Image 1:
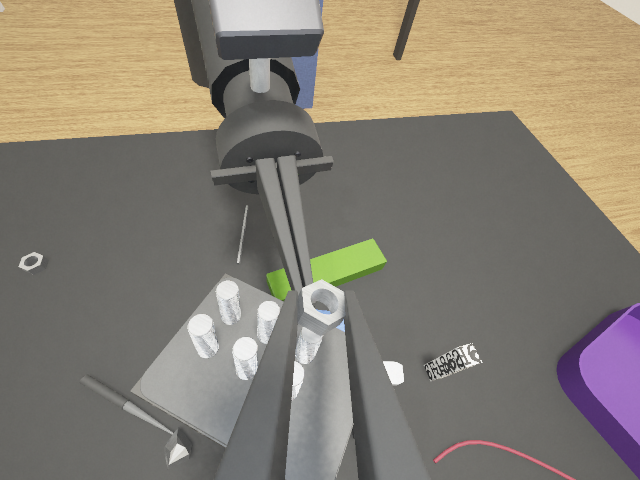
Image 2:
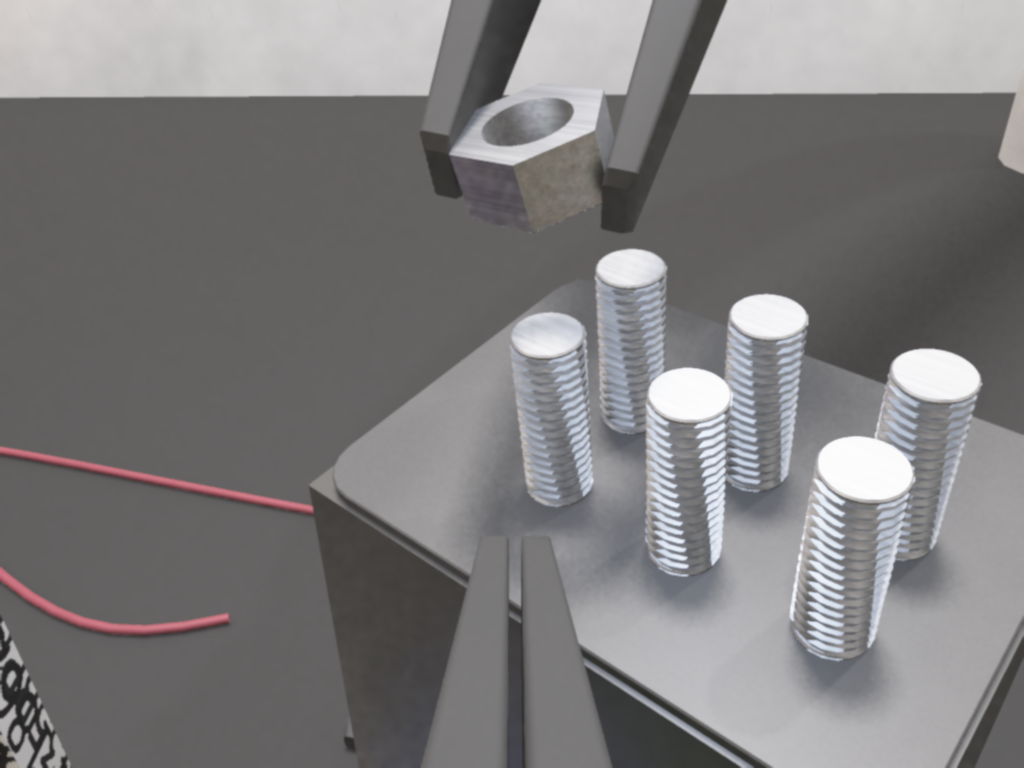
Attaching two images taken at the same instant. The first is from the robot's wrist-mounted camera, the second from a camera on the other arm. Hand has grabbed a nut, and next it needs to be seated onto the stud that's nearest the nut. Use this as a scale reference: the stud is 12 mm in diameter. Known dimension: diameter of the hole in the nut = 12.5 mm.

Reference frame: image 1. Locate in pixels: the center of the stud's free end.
(312, 332)
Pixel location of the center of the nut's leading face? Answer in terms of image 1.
(317, 313)
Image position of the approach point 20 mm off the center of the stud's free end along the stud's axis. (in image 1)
(318, 314)
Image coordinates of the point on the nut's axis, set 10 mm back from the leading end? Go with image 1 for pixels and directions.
(324, 301)
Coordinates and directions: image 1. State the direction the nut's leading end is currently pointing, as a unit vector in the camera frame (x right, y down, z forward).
[-0.31, 0.66, 0.68]
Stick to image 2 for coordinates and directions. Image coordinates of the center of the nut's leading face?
(545, 188)
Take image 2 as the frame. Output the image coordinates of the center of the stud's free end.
(547, 333)
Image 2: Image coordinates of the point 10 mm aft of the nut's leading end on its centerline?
(527, 122)
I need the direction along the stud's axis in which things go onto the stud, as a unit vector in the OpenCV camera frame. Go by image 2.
[0.09, 0.77, 0.63]
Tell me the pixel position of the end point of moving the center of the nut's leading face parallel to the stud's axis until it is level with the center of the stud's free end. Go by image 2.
(556, 329)
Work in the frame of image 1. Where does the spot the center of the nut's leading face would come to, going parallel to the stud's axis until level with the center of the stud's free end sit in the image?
(310, 334)
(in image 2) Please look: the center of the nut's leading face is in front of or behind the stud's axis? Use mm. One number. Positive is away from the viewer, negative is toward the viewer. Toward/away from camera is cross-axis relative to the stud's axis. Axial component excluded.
0.7
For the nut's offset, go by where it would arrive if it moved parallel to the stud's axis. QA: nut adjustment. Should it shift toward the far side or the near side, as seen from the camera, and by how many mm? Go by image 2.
Near side, 0.7 mm
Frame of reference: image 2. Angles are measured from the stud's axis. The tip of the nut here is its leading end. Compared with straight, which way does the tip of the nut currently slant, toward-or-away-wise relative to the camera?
Away from the camera
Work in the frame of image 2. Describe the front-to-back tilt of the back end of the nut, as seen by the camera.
Leaning toward the camera
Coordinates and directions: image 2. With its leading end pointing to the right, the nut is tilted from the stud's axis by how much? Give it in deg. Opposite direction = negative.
10
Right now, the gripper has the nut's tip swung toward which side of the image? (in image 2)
Right
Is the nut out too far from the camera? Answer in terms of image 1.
No
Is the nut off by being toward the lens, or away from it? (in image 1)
Toward the lens, 1.4 mm.
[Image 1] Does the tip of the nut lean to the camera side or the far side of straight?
It leans to the camera side, by 7°.
